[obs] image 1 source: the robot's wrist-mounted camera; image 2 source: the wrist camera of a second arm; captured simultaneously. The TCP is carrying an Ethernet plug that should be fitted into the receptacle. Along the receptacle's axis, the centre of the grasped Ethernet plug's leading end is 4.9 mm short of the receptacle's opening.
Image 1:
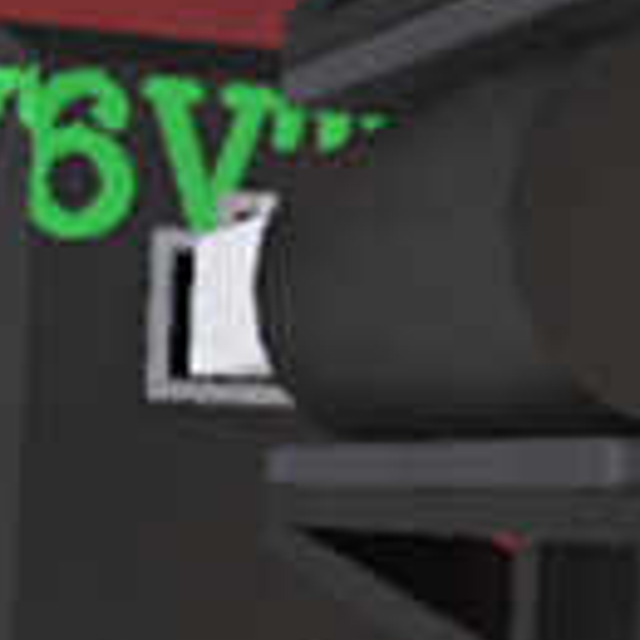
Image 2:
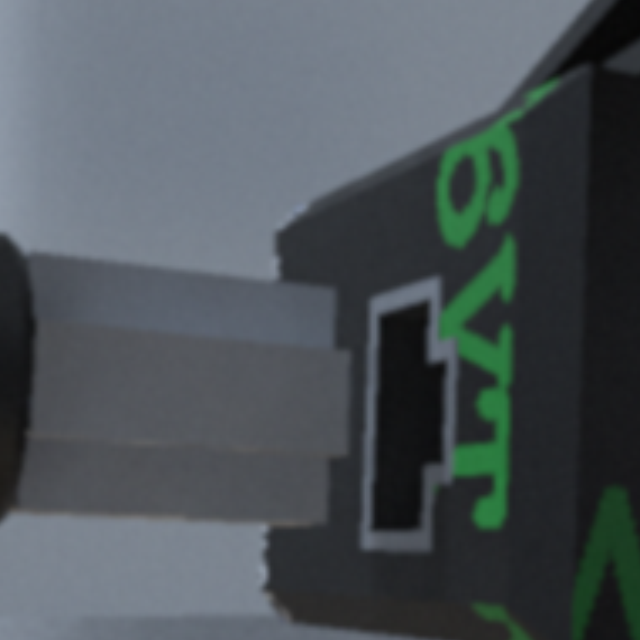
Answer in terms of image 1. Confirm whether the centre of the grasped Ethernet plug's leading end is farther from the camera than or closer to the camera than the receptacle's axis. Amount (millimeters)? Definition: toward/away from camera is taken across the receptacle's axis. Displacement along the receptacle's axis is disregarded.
0.0 mm
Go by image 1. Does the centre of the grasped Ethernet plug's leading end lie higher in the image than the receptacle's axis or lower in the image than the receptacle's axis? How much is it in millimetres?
0.0 mm
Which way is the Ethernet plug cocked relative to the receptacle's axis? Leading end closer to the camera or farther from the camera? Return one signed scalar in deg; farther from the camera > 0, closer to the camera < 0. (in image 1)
0
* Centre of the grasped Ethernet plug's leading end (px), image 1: (305, 314)
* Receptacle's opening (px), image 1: (279, 320)
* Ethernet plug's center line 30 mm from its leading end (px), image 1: (519, 264)
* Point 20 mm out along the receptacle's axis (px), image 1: (398, 293)
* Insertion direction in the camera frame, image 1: [-0.35, 0.03, 0.94]
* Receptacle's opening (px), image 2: (400, 418)
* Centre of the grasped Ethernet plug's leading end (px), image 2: (311, 411)
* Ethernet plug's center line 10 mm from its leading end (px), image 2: (112, 394)
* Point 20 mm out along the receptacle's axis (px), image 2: (1, 385)
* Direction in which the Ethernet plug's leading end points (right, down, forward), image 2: [0.86, 0.05, 0.52]
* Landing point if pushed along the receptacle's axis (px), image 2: (400, 418)
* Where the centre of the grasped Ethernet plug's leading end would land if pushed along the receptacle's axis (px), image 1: (279, 320)
